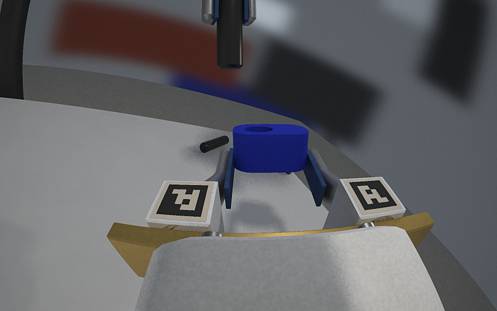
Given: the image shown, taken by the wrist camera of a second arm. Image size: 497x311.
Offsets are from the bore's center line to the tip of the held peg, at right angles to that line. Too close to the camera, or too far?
Too far.
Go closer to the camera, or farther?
Closer.
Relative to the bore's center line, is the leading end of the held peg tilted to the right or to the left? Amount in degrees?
0 degrees
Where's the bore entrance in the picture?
(258, 129)
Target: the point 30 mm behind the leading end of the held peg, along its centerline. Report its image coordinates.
(229, 8)
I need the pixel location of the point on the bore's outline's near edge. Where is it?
(259, 132)
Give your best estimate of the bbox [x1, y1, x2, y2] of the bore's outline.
[244, 126, 272, 132]
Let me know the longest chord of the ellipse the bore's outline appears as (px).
28 px
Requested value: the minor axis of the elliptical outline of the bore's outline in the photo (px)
6 px
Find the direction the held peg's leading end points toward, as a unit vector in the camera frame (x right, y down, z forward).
[0.01, 0.95, 0.32]
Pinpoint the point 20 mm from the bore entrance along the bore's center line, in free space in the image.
(258, 82)
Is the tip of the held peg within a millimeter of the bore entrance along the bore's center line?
no
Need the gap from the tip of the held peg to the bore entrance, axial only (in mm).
26.8 mm
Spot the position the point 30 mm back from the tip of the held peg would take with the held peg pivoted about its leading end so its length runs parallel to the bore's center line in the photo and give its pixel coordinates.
(229, 8)
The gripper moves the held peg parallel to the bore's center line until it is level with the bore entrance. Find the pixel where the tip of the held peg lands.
(231, 125)
